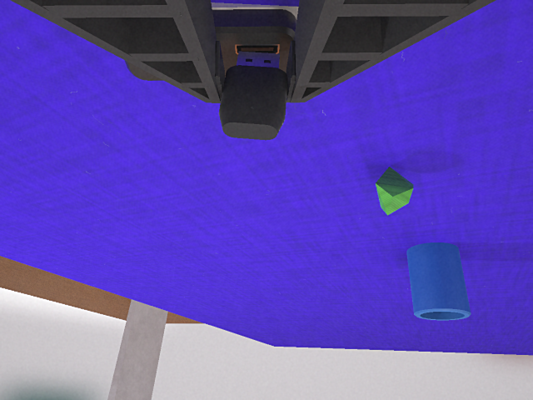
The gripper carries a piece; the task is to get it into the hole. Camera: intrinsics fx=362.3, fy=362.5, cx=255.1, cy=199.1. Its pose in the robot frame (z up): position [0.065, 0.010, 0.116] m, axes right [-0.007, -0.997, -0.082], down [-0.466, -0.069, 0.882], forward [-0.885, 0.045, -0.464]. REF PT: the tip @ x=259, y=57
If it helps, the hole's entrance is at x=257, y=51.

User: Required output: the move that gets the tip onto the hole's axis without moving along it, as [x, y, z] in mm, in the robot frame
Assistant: [0.3, 0.7, 0.1]
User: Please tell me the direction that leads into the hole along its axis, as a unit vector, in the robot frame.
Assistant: [0.00, 0.09, -1.00]
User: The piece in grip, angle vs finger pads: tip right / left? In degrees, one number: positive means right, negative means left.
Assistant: 6
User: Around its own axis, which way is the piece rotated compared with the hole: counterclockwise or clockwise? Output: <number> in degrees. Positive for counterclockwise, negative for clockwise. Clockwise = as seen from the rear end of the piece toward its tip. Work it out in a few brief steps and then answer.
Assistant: Across its tip, its midline runs from x=239, y=56 to x=279, y=58
Matched to the hole, that would run from x=239, y=56 to x=279, y=58
So it's rolled about 0°
Answer: 0
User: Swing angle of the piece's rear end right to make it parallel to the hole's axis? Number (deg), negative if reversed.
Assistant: 6
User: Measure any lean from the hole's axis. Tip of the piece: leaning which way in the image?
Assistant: Right
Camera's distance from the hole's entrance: 13.6 cm
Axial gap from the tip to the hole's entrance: 2.9 mm
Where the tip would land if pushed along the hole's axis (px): x=259, y=51
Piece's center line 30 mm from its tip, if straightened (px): x=260, y=126
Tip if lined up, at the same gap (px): x=257, y=56
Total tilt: 6°
